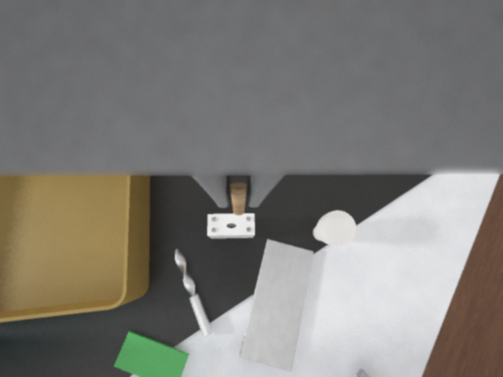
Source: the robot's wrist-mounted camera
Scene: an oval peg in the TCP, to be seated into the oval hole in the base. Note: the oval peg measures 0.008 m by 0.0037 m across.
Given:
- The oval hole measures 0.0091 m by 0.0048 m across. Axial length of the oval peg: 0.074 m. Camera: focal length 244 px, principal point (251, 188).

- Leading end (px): (238, 213)
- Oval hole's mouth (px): (231, 225)
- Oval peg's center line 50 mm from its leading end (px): (238, 197)
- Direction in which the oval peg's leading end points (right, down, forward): [-0.05, 0.27, 0.96]
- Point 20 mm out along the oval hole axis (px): (230, 222)
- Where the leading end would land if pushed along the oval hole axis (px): (238, 220)
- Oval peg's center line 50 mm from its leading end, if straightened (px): (238, 197)

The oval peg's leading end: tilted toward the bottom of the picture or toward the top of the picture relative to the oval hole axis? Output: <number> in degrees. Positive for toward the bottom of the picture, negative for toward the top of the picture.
0

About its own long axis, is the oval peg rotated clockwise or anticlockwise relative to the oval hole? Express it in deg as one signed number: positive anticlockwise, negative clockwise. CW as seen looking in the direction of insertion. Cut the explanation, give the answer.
0

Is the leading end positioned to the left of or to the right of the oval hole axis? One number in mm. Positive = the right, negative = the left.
6.6

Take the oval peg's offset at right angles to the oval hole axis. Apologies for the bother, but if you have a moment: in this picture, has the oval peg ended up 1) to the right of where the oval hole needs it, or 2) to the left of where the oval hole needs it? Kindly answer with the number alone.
1

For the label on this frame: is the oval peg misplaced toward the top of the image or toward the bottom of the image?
Top
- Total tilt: 0°
